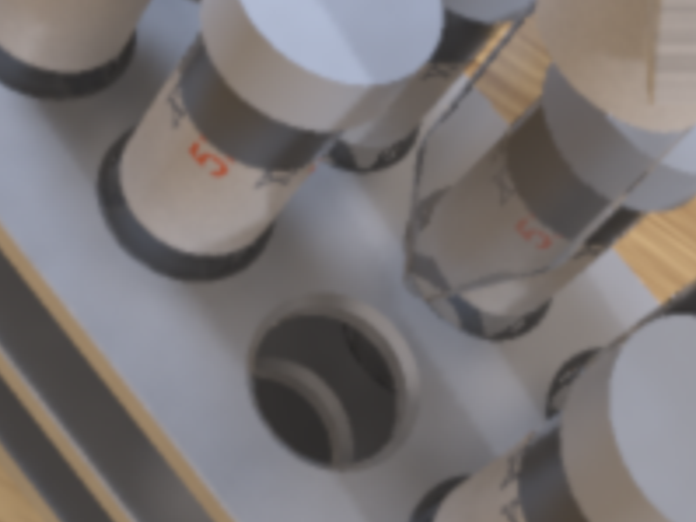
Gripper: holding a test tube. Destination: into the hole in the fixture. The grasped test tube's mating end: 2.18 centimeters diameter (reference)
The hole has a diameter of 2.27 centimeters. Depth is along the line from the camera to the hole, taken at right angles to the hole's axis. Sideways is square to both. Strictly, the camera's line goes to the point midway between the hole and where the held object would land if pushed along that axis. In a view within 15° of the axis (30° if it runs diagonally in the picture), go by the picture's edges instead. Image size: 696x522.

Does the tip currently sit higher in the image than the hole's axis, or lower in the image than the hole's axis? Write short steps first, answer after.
Tip at [422, 281], hole at [335, 379]
Gap along the axis ≈ 28.9 mm
Pushed straight in, it lands at [330, 371]
Its miss has a component of 9.5 px toward the top of the picture
Scale that way ≈ 7.39 px/mm
Offset = 9.5 / 7.39 = 1.3 mm
Answer: higher

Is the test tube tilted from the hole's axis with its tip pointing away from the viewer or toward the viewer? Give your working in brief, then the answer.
Tip at [422, 281]
30 mm back along its center line: [544, 141]
If it were straight, that would be at [540, 166]
The difference has a component of 21.6 px away from the viewer
At about 6.63 px/mm, that's 21.6 / 6.63 = 3.3 mm
Its tail end leans asin(3.3 / 30) = 6° that way, so its tip points toward the viewer
Answer: toward

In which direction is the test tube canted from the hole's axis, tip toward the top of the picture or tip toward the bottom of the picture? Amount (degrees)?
3° down
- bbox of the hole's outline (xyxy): [256, 301, 410, 461]
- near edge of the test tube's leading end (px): [410, 293]
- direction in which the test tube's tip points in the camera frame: [-0.50, 0.63, 0.60]
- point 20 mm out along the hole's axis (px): [397, 319]
